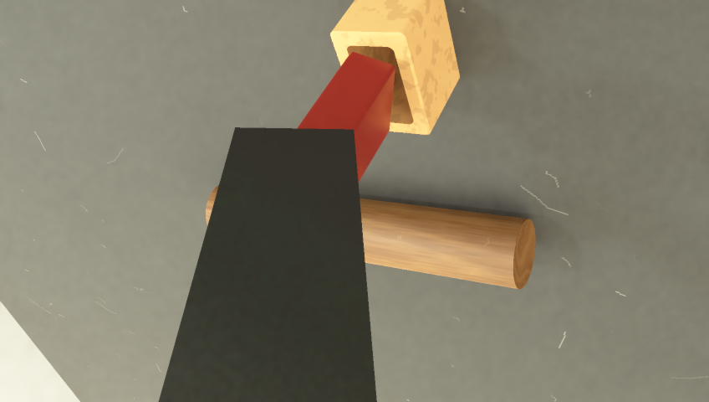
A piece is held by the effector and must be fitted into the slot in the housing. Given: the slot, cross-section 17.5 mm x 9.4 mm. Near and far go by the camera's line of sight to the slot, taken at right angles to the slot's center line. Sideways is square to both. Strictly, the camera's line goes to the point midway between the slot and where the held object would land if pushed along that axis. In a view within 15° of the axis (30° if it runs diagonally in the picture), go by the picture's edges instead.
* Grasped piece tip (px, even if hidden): (371, 91)
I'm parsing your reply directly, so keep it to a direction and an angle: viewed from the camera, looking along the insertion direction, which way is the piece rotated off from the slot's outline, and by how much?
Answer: clockwise 19°
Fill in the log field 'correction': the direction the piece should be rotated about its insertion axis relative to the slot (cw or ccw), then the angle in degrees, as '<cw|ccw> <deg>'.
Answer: ccw 19
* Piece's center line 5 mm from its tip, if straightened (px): (360, 109)
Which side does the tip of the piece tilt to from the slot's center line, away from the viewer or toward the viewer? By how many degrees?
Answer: 0°
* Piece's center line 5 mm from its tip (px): (360, 109)
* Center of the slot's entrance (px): (381, 86)
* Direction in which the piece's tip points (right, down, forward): [0.42, -0.71, 0.56]
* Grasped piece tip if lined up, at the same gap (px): (376, 93)
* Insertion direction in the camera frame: [0.41, -0.72, 0.56]
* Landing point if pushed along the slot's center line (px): (376, 84)
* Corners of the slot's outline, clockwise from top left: (345, 45), (392, 47), (414, 124), (370, 120)
